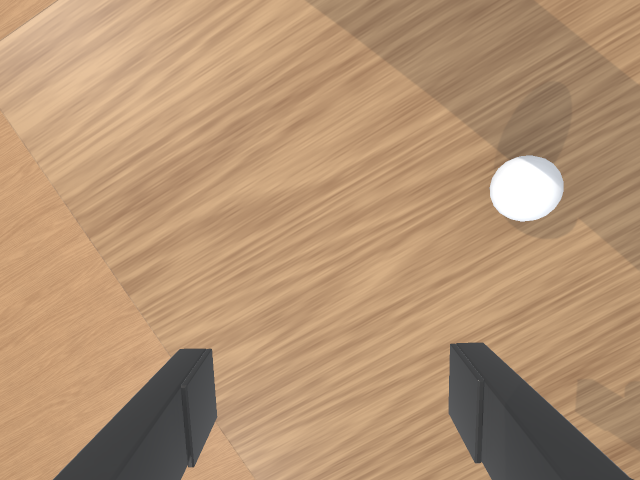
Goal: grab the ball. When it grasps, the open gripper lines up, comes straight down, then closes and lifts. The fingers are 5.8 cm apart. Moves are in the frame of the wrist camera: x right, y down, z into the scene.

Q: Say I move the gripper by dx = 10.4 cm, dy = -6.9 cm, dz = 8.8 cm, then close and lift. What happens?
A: It's held firmly, and lifts cleanly.
